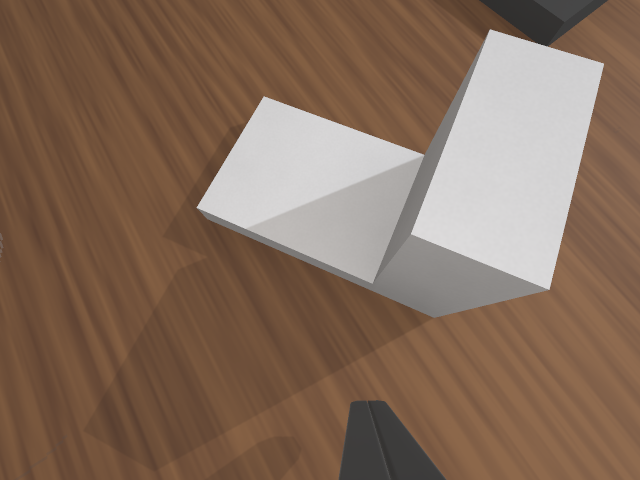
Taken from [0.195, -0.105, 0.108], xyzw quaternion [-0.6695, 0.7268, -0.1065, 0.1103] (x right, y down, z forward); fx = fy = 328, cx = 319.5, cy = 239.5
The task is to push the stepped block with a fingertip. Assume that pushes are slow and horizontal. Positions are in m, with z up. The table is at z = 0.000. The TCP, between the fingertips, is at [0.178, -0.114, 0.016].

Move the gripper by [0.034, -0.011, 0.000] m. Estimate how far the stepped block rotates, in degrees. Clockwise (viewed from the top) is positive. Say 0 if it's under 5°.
0

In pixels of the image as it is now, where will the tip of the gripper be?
[392, 275]

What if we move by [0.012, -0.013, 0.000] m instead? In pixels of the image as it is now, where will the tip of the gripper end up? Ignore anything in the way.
[412, 357]

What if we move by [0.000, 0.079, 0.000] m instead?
[54, 436]

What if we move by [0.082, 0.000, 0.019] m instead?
[339, 92]
